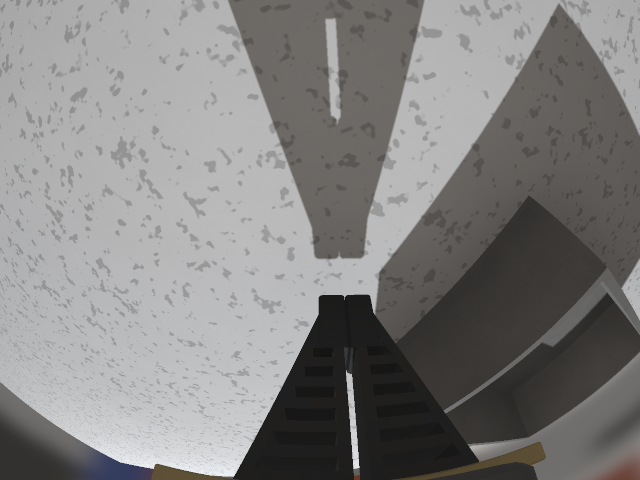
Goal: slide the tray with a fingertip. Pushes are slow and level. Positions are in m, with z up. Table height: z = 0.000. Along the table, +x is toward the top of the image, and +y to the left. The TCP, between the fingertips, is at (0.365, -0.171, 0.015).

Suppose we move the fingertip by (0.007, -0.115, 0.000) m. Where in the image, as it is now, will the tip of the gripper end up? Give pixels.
(568, 282)

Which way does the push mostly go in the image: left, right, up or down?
right

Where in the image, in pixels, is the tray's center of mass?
(532, 353)

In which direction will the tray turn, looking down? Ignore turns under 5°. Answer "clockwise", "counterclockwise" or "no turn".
clockwise
